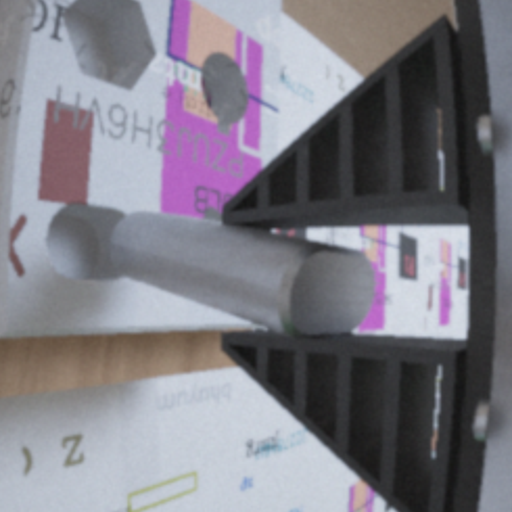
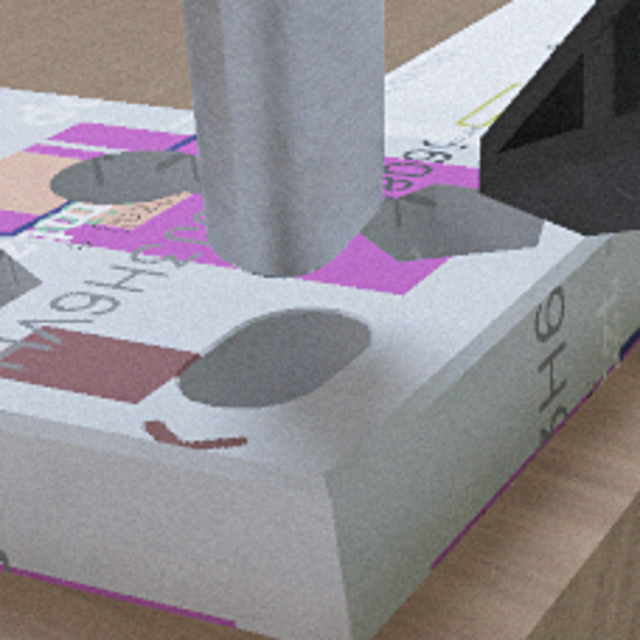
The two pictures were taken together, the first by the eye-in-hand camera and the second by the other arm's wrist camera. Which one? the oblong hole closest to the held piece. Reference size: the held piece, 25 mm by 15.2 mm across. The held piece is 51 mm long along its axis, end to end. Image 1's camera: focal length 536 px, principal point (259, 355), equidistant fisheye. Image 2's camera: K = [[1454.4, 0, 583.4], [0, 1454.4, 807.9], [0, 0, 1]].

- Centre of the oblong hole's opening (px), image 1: (95, 243)
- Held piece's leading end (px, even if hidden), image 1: (155, 245)
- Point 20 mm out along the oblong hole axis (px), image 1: (154, 236)
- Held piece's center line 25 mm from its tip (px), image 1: (228, 264)
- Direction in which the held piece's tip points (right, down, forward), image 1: [-0.70, -0.29, 0.65]
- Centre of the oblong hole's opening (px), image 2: (277, 354)
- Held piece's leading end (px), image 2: (297, 221)
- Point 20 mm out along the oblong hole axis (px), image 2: (248, 179)
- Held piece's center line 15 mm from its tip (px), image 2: (292, 94)
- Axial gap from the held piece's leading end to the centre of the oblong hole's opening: 0.0133 m
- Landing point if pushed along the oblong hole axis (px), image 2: (314, 333)
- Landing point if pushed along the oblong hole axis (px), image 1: (117, 249)
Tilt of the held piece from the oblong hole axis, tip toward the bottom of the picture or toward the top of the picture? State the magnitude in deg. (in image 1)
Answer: 11° up
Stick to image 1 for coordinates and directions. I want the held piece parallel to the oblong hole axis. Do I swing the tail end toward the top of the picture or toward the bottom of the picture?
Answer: Up
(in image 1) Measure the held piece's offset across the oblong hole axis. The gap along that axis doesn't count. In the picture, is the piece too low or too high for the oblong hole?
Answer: It's too low in the picture.
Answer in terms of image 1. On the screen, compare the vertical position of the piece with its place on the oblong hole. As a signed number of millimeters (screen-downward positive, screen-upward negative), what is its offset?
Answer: +2.1 mm
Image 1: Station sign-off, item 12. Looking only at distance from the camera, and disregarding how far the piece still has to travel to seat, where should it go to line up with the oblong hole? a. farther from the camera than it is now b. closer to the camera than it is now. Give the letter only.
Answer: b
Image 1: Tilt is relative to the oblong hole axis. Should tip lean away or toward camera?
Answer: toward
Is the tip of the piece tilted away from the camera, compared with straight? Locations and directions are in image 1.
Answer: Yes
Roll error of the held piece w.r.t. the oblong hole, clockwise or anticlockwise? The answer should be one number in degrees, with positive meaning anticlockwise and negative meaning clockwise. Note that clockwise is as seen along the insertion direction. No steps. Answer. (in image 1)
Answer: +2
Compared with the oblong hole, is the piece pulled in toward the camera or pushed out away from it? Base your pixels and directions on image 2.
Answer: Pushed out
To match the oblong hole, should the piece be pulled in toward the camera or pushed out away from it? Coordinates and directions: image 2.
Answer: Pulled in
